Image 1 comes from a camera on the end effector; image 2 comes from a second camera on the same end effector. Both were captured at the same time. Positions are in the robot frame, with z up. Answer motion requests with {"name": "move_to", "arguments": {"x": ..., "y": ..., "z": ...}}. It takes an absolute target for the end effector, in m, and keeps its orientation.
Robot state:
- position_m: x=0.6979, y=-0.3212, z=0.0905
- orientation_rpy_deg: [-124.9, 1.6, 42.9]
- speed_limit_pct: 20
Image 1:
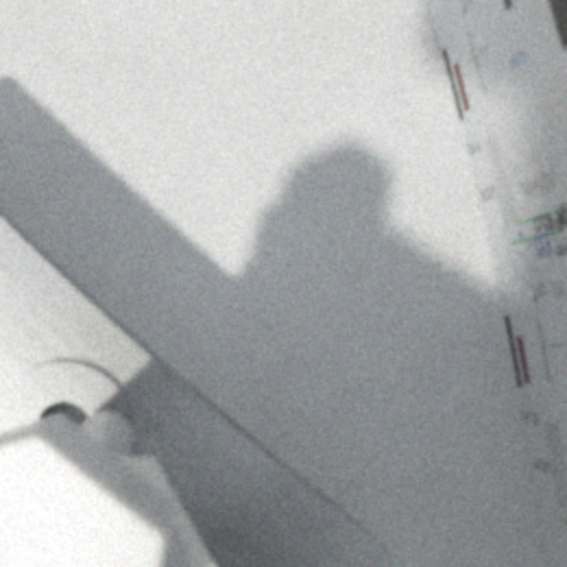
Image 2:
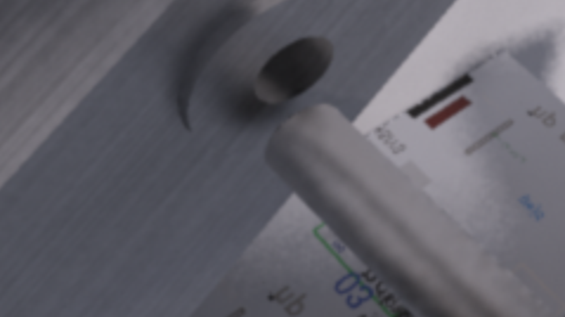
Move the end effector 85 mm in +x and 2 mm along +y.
{"name": "move_to", "arguments": {"x": 0.7829, "y": -0.3192, "z": 0.0905}}
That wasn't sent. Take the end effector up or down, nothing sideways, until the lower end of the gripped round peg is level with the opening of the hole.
{"name": "move_to", "arguments": {"x": 0.6979, "y": -0.3212, "z": 0.0877}}
